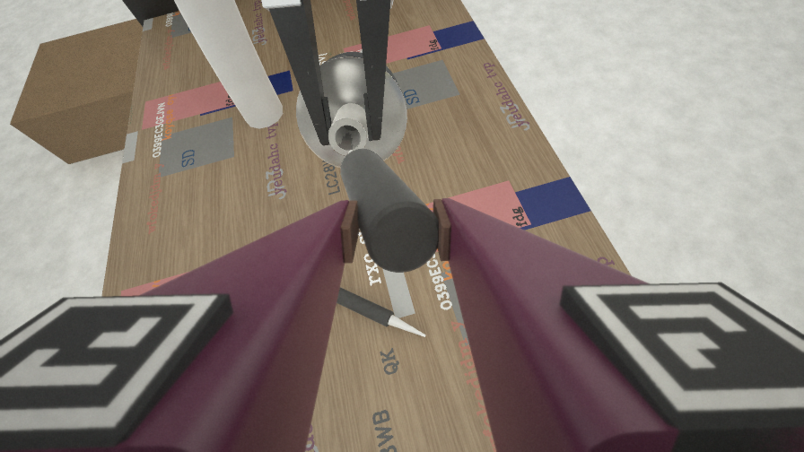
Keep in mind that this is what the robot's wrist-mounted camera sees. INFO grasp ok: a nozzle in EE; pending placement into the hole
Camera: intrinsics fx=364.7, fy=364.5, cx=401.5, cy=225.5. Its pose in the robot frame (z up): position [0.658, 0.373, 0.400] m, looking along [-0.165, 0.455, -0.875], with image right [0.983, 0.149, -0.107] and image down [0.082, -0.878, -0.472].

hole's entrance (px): (347, 137)
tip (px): (351, 152)
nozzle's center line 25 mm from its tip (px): (357, 161)
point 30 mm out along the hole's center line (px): (343, 155)
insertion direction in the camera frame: [-0.07, -0.47, 0.88]
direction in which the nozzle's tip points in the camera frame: [-0.23, -0.36, 0.90]
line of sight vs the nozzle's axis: 11°
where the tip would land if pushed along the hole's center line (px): (351, 147)
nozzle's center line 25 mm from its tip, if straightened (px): (348, 168)
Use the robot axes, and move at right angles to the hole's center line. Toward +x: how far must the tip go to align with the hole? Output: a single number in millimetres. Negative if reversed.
-1.7
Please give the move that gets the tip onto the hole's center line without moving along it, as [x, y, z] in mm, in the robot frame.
[-1.7, 2.4, 4.4]
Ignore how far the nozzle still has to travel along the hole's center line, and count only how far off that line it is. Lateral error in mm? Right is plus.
3.0 mm
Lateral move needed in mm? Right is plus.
-3.0 mm
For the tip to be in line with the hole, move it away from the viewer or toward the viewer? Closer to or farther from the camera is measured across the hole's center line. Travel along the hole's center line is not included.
toward
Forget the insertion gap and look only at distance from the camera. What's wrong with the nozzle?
Too far from the camera.
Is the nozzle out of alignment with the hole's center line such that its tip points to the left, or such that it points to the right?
left
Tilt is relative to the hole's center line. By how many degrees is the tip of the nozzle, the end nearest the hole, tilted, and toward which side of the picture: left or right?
7° to the left
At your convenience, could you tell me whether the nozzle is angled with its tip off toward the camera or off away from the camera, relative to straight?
Away
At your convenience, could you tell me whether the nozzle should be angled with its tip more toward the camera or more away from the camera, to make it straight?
Toward
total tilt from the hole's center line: 12°
